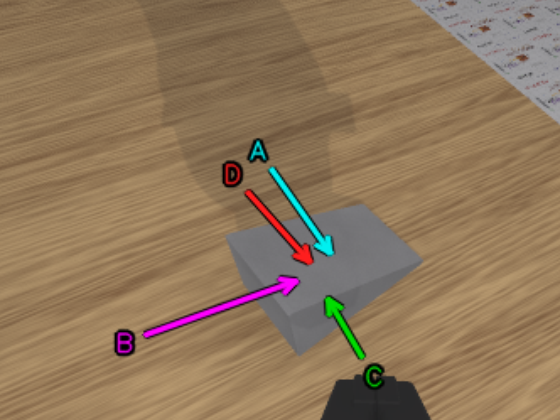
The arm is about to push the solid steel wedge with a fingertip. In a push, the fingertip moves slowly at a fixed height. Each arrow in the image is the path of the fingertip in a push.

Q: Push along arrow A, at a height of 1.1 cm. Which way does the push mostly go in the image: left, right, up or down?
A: down

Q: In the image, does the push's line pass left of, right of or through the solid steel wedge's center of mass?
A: Right of it

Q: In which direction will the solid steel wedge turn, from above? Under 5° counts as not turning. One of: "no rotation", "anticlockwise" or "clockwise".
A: clockwise
